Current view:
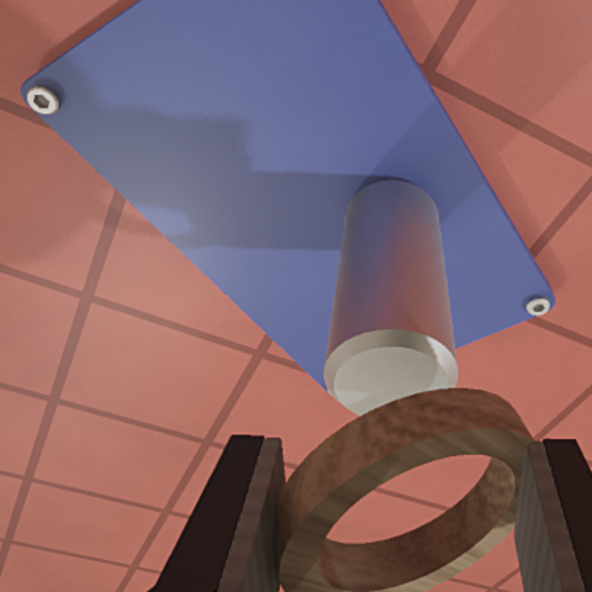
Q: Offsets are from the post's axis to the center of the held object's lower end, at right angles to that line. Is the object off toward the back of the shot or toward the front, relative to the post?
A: Toward the front
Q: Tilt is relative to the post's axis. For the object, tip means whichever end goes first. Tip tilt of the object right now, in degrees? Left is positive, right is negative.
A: +19°
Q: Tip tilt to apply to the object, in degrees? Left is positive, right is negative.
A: -19°
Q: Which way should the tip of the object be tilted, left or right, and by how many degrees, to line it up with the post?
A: Right, 19 degrees
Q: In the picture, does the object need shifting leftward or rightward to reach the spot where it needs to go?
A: It needs shifting leftward.
